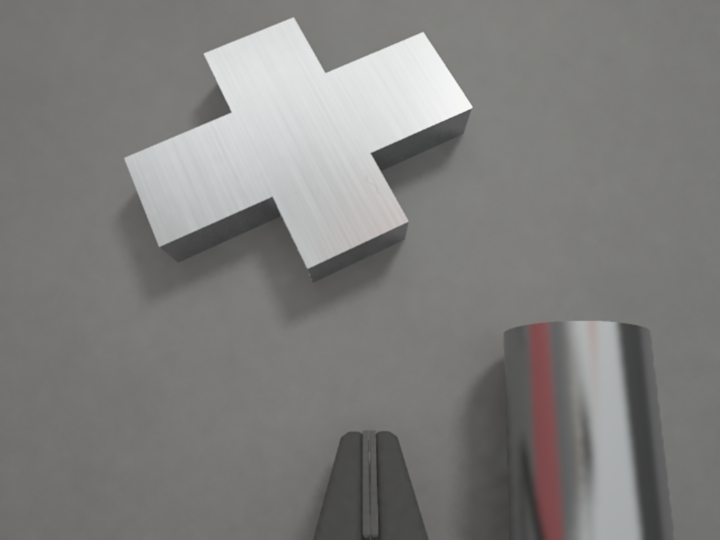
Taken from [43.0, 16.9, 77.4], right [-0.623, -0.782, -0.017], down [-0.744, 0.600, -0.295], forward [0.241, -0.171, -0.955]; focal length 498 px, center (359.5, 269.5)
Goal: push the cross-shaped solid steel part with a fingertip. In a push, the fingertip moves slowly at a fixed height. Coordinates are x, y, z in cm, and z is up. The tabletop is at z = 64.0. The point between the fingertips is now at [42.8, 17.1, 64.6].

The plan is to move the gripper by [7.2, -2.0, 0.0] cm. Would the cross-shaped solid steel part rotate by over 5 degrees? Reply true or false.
true

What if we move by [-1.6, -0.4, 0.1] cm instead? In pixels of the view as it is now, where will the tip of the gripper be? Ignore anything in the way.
[426, 484]

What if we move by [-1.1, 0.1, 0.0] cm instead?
[395, 479]
